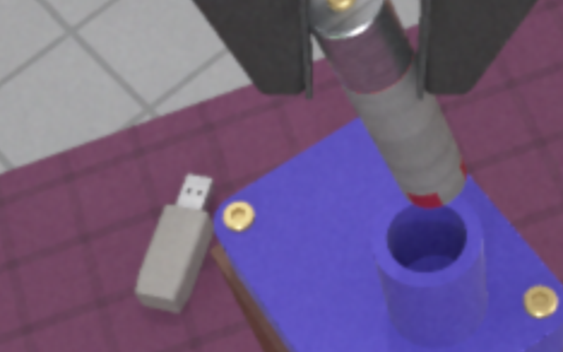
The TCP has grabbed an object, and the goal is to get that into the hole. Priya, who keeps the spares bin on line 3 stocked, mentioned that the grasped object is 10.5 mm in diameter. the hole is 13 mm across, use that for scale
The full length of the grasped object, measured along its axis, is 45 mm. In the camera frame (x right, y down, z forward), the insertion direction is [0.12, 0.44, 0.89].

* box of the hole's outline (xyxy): [386, 201, 466, 272]
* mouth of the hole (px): (426, 236)

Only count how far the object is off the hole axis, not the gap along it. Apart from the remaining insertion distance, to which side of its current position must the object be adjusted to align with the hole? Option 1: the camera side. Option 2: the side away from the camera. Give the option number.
1

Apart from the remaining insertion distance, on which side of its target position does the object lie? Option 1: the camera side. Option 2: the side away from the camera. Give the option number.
2
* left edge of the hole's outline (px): (386, 242)
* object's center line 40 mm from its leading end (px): (353, 20)

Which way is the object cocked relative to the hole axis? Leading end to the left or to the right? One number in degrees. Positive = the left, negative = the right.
-10

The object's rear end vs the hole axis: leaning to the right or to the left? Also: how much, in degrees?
left, 10°

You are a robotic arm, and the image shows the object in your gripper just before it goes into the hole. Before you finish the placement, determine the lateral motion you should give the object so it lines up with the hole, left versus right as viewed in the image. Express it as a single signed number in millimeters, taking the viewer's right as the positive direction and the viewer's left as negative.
-2.5 mm

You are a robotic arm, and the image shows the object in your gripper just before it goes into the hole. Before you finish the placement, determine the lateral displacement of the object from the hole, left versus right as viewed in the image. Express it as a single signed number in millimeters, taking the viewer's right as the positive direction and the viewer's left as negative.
+2.5 mm
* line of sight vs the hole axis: 28°
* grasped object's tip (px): (434, 179)
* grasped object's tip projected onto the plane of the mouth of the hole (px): (439, 216)
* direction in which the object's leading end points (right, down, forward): [0.30, 0.42, 0.85]
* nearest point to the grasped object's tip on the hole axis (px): (420, 200)
